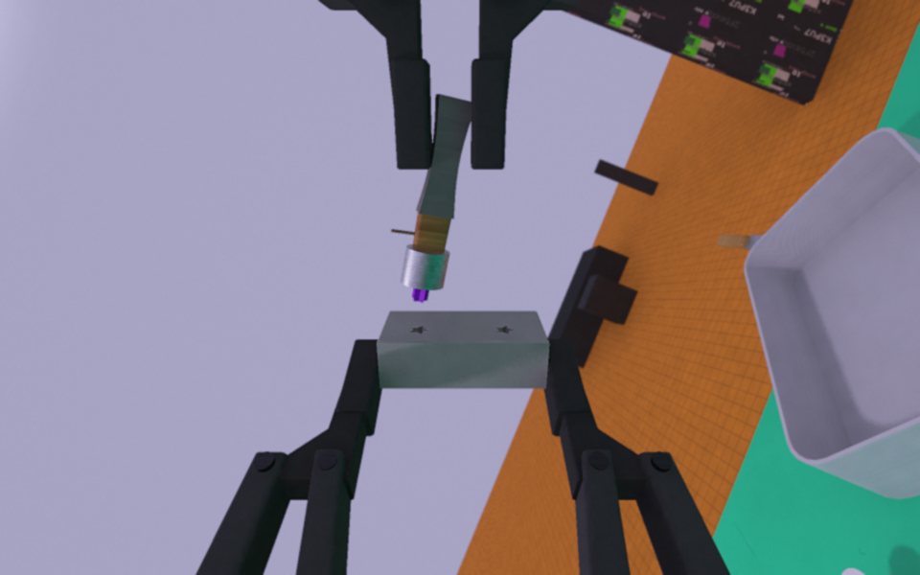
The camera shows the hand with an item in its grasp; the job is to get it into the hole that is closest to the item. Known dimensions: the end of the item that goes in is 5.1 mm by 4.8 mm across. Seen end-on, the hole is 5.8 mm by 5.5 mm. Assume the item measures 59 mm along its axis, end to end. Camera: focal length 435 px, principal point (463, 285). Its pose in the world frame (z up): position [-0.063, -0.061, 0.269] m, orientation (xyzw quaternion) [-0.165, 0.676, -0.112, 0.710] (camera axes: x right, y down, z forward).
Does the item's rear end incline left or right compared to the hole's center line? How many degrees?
right, 12 deg

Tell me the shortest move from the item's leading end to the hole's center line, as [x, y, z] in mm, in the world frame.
[-3.8, 0.9, -0.7]

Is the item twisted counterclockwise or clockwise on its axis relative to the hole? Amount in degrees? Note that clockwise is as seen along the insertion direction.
Hard to tell from this view: somewhere between 2 deg clockwise and 28 deg counterclockwise. A closer look or another angle would help.

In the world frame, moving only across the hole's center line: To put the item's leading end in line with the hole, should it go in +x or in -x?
-x

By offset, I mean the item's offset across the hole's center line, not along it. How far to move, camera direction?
4.0 mm toward the camera.

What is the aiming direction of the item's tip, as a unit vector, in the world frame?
[0.25, 0.95, -0.16]

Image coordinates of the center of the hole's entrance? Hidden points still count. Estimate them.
(419, 329)

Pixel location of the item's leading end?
(419, 299)

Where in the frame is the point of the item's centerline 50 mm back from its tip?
(449, 133)

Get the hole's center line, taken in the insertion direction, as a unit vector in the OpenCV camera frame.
[0.00, 0.94, 0.34]

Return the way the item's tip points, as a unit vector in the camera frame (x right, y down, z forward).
[-0.20, 0.92, 0.33]

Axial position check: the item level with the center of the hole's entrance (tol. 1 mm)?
no

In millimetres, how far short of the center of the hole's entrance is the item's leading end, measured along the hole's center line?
8.4 mm

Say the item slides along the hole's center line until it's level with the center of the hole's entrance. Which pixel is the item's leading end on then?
(420, 324)
